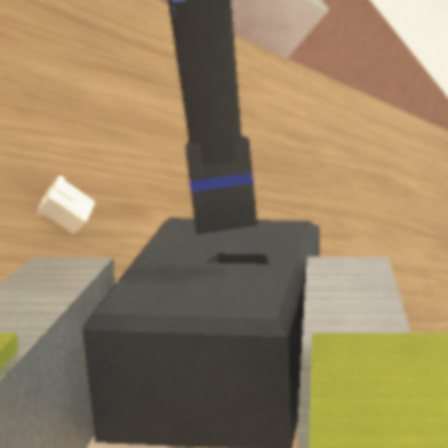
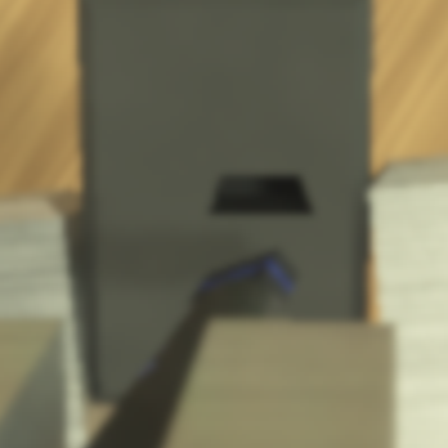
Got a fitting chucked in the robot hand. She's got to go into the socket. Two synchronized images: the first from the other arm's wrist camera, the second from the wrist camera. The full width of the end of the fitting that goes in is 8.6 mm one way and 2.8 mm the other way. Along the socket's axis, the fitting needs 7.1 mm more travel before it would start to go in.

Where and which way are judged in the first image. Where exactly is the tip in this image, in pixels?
(225, 227)
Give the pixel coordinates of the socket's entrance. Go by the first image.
(239, 258)
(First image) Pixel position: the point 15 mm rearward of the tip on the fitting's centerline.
(213, 119)
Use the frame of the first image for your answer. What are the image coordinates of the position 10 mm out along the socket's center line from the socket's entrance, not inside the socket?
(236, 193)
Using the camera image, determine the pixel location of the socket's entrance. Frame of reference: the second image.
(261, 195)
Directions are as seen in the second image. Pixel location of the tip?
(249, 274)
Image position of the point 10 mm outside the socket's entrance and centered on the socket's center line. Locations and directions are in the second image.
(253, 217)
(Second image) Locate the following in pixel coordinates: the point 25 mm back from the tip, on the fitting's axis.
(207, 344)
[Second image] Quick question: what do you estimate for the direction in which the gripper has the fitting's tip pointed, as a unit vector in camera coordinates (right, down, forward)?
[0.10, -0.23, 0.97]
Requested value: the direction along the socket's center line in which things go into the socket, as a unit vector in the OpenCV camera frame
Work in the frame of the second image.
[0.04, -0.25, 0.97]
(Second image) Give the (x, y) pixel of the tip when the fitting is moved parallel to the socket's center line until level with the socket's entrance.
(255, 256)
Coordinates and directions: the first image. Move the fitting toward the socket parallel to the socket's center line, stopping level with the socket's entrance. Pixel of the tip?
(228, 274)
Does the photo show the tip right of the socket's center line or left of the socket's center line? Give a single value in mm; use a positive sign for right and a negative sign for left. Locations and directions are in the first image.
-2
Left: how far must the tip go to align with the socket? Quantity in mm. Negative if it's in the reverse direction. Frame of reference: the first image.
-2
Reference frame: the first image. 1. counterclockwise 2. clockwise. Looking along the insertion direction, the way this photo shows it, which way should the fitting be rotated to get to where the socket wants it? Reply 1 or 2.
2
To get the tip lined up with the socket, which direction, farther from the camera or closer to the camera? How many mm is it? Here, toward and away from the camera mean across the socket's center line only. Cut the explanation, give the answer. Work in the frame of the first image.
6 mm farther
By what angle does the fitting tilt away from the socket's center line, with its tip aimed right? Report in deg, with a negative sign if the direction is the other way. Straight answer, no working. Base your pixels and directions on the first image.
3
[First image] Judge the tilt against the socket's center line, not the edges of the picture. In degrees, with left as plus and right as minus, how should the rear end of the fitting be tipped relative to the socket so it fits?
-3°
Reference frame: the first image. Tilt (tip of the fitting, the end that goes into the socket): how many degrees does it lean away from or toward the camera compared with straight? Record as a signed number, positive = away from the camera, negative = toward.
-2°
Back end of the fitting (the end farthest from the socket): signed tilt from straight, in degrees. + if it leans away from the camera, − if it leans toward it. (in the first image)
2°
